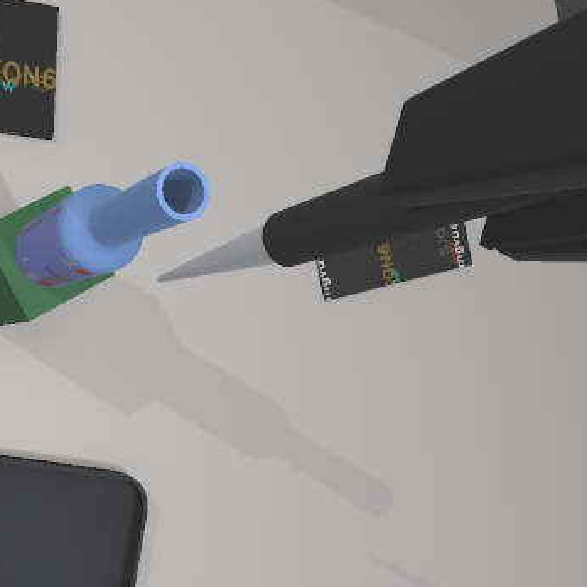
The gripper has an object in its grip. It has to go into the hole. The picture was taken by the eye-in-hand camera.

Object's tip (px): x=159, y=279
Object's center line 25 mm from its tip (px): x=206, y=264
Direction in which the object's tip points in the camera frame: [-0.38, 0.09, 0.92]
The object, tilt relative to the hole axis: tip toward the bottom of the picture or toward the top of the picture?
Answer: Down
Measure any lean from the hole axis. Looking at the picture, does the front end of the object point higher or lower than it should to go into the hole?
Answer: lower
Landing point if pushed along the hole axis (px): x=157, y=279
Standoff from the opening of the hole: 1.3 mm
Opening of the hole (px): x=183, y=191
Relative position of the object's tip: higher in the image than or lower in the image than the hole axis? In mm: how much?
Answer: Lower, 19.7 mm
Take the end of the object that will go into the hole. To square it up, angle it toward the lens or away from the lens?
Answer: Away from the lens
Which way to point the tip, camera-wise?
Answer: Away from the camera.
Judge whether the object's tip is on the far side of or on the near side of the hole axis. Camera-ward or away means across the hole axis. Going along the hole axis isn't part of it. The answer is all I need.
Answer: Near side
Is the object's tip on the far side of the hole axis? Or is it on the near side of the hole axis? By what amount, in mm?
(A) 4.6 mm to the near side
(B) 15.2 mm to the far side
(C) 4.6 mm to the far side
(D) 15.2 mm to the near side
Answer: D
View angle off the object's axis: 26.7°
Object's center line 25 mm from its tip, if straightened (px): x=203, y=270
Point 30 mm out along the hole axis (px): x=240, y=165
